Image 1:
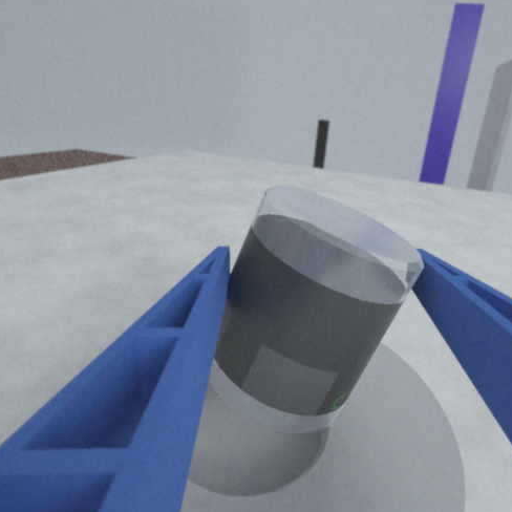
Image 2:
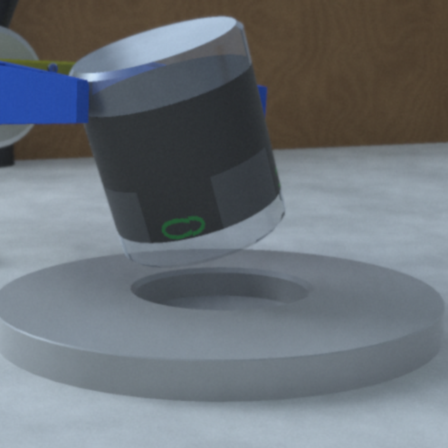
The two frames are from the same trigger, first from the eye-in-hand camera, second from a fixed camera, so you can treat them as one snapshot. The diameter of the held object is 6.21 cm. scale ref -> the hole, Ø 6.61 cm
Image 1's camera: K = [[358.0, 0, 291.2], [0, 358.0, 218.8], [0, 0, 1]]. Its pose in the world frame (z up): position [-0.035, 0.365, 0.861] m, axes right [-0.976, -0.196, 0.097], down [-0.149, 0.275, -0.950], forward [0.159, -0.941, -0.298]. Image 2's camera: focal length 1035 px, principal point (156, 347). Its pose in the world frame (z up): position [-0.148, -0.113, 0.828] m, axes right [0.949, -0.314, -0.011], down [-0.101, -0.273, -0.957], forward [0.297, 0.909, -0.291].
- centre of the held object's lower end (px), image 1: (271, 370)
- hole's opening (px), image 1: (248, 412)
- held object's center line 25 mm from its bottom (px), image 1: (295, 321)
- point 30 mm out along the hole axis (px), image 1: (252, 354)
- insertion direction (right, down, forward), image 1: [-0.10, 0.95, 0.30]
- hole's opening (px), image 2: (221, 286)
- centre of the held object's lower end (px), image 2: (204, 232)
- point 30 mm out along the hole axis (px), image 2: (222, 208)
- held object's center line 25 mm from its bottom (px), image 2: (187, 169)
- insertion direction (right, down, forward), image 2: [0.01, 0.96, 0.29]
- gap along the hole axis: 0.0221 m
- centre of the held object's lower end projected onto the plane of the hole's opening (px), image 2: (204, 290)
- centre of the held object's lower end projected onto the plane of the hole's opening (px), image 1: (267, 412)

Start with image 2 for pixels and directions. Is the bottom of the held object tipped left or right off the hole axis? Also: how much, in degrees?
14.4 deg right

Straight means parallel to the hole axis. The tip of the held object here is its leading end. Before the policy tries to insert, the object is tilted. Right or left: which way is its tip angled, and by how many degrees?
Right, 14.4 degrees

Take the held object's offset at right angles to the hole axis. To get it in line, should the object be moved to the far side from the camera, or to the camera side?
To the far side from the camera, 5.3 mm.

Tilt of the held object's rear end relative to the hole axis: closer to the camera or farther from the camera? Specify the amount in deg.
10.7 deg closer

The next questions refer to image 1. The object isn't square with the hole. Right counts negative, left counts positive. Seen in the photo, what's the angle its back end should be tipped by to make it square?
17.8°
